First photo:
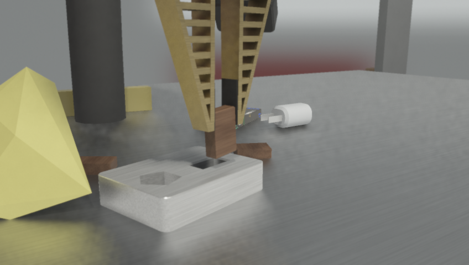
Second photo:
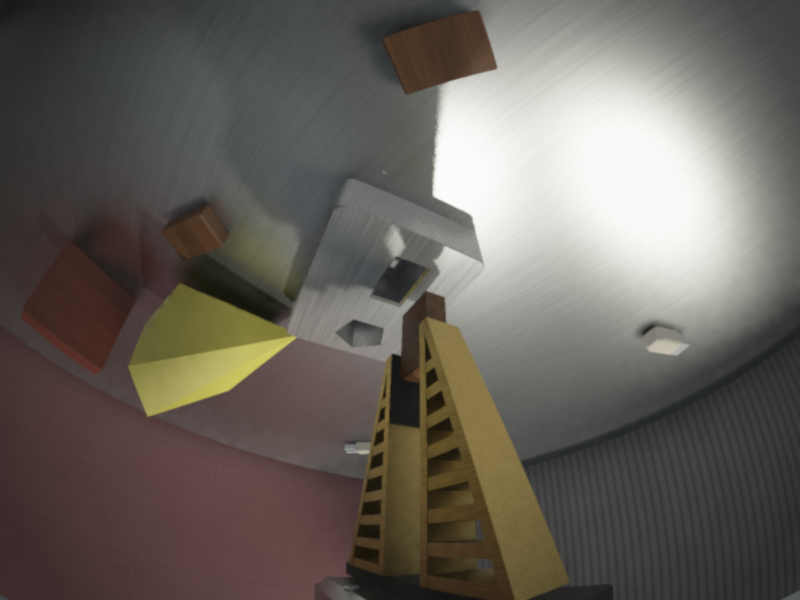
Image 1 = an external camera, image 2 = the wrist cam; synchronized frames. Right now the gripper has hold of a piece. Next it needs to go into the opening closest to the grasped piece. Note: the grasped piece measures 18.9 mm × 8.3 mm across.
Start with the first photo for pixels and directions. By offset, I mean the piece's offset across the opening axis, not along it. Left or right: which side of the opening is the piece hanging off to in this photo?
right

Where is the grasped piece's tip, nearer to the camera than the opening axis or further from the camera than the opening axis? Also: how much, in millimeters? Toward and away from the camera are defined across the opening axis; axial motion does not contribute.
nearer, 7.1 mm

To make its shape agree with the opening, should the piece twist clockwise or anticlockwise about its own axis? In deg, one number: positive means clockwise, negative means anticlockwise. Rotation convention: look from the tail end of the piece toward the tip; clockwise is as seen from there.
0

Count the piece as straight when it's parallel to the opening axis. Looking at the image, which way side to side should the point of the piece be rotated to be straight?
Left

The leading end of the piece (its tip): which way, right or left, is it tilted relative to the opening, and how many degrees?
Right, 2°

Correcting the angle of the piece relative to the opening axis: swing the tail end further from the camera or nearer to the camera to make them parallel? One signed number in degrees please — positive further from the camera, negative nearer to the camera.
4
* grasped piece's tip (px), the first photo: (221, 153)
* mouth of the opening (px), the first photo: (208, 162)
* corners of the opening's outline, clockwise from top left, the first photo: (187, 164), (213, 156), (228, 159), (203, 168)
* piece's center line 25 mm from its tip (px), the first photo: (219, 114)
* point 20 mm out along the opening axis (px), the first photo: (208, 131)
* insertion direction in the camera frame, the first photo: [0.00, 0.97, 0.23]
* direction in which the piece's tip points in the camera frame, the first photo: [0.04, 0.96, 0.29]
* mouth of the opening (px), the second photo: (398, 283)
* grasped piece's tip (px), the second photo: (422, 305)
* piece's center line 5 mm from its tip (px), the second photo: (422, 316)
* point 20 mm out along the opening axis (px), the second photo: (397, 324)
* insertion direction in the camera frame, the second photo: [0.01, -0.76, 0.65]
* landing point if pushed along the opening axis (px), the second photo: (422, 291)
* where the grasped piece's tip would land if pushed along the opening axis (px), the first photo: (221, 165)

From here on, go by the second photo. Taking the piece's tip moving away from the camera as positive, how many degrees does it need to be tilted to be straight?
4°

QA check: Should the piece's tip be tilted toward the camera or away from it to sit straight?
The tip should be tilted 4° away from the camera.

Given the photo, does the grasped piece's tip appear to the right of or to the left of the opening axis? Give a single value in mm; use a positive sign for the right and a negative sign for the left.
9.7
